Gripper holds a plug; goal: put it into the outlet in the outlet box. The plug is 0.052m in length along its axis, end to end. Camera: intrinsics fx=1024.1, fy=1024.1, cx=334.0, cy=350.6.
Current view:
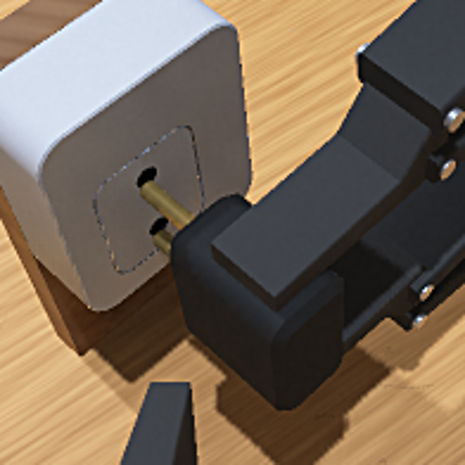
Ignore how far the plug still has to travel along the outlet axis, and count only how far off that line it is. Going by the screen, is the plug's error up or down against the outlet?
The error is down on the screen.
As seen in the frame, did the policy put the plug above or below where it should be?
Below
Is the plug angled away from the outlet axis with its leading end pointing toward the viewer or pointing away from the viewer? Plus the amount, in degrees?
0 deg
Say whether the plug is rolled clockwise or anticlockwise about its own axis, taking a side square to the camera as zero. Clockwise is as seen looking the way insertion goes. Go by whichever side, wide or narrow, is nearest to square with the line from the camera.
Clockwise
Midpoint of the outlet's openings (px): (153, 202)
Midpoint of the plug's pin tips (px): (152, 212)
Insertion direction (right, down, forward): [-0.72, -0.62, 0.31]
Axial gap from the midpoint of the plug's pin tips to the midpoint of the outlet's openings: 2 mm
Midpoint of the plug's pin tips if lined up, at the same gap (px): (158, 207)
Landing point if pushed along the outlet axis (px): (147, 208)
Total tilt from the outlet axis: 0 deg
